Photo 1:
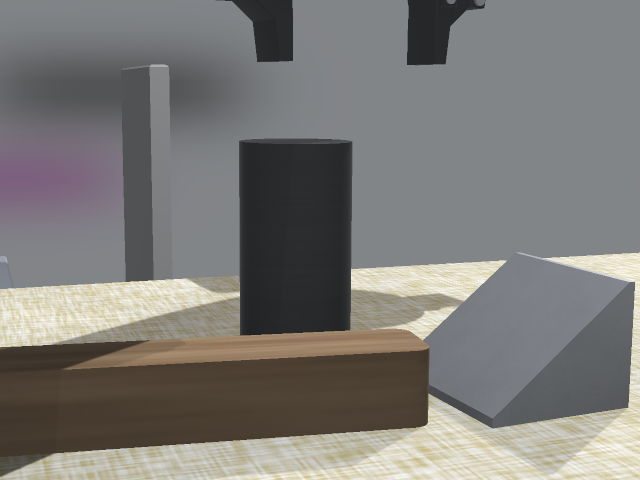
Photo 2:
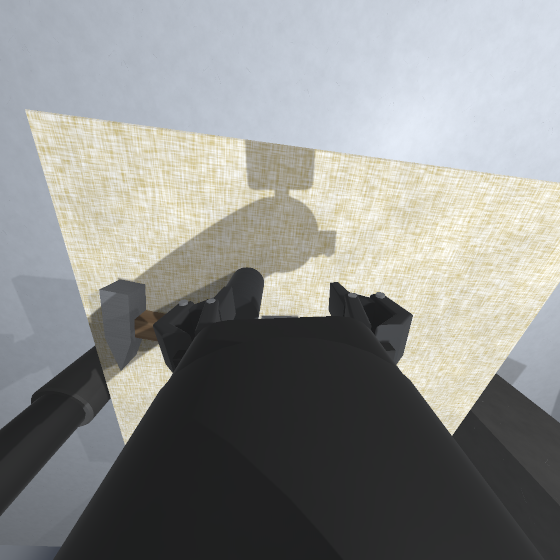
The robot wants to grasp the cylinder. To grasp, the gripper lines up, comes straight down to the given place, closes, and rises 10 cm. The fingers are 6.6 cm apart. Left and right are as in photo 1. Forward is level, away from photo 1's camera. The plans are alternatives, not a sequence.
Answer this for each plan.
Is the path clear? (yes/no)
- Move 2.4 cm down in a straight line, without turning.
yes
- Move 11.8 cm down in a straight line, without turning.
no
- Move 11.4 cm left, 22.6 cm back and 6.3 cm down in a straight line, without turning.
yes
